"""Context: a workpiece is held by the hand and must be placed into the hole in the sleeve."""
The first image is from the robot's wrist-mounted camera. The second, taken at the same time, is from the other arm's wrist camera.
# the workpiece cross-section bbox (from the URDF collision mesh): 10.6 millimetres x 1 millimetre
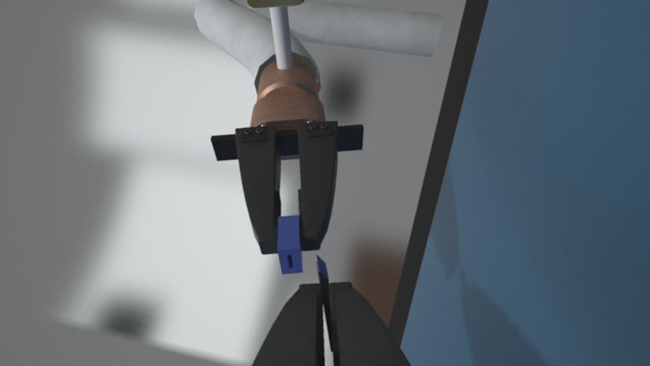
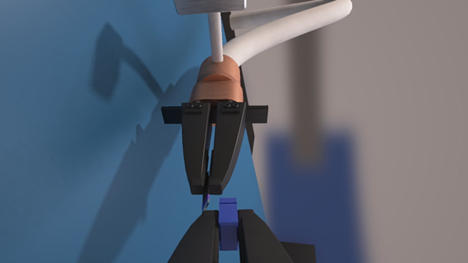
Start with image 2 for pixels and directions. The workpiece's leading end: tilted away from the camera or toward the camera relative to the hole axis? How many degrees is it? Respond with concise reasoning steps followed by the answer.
Leading end at (205, 208)
30 mm back along its center line: (205, 185)
If it were straight, that would be at (208, 184)
The difference has a component of 1.4 px away from the camera
At about 1.08 px/mm, that's 1.4 / 1.08 = 1.3 mm
Its back end leans asin(1.3 / 30) = 2° that way, so its leading end points toward the camera
Final answer: toward, 2 deg
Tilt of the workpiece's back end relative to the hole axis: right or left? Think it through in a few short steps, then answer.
Leading end at (205, 208)
30 mm back along its center line: (205, 185)
If it were straight, that would be at (208, 184)
The difference has a component of 2.5 px left
At about 1.25 px/mm, that's 2.5 / 1.25 = 2.0 mm
Its back end leans asin(2.0 / 30) = 4° that way, so its leading end points right
Final answer: left
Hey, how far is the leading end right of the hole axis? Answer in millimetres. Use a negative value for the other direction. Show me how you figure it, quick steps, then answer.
Leading end at (205, 208), hole at (228, 210)
Gap along the axis ≈ 0.7 mm
Pushed straight in, it lands at (205, 209)
Its miss has a component of 22.9 px left
Scale that way ≈ 1.48 px/mm
Offset = 22.9 / 1.48 = 15.5 mm
Final answer: -15.5
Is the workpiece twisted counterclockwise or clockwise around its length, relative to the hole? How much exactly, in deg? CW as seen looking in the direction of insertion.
counterclockwise, 26 deg
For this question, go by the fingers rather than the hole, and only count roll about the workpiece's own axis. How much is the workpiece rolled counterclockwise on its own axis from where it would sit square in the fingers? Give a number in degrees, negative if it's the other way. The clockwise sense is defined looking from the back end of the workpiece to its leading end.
26
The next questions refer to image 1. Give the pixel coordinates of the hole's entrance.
(290, 262)
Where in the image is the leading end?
(320, 258)
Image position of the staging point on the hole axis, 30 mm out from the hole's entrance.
(291, 318)
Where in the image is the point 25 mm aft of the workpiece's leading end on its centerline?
(328, 305)
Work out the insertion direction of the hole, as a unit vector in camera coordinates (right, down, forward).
[-0.07, -0.64, 0.76]
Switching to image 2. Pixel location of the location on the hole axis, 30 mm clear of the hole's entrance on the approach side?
(227, 186)
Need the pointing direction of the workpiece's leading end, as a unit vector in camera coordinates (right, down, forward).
[0.08, 0.28, -0.96]
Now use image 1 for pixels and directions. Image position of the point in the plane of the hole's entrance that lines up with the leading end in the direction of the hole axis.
(320, 257)
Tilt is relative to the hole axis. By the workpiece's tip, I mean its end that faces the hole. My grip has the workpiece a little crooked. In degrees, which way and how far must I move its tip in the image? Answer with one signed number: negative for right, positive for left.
-4°
